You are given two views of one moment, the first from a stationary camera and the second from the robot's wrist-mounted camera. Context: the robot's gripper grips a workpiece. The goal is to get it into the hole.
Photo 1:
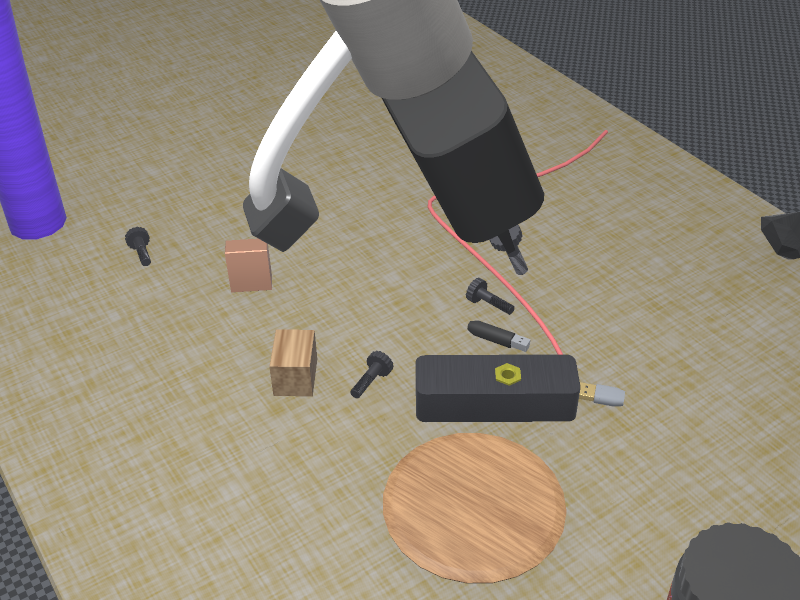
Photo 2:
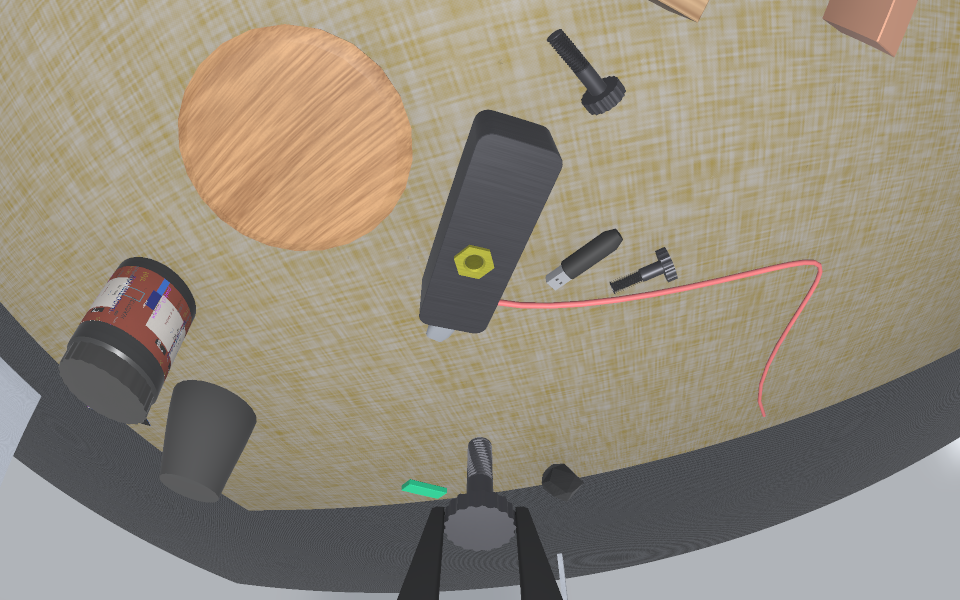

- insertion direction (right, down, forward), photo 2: [-0.04, -0.69, 0.73]

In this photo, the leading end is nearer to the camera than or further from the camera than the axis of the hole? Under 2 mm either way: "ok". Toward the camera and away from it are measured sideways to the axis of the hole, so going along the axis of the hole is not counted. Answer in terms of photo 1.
ok
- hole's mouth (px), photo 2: [474, 263]
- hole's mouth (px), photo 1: [508, 373]
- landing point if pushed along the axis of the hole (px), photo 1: [512, 373]
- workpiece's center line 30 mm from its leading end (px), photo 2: [479, 511]
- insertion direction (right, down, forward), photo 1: [0.02, 0.74, 0.67]
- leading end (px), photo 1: [521, 270]
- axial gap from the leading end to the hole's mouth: 90.4 mm
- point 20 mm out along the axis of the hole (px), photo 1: [509, 352]
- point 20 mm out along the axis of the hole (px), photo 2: [475, 293]

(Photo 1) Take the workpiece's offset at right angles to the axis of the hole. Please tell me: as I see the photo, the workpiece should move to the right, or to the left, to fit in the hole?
To the left

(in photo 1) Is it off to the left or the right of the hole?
right

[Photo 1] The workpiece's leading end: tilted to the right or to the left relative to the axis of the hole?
right

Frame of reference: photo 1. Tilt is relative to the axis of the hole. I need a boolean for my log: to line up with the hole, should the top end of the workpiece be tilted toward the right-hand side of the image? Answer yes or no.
yes

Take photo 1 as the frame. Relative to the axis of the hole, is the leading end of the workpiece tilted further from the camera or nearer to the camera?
further
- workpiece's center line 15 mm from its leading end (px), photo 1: [514, 255]
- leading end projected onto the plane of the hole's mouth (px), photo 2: [472, 268]
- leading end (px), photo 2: [479, 445]
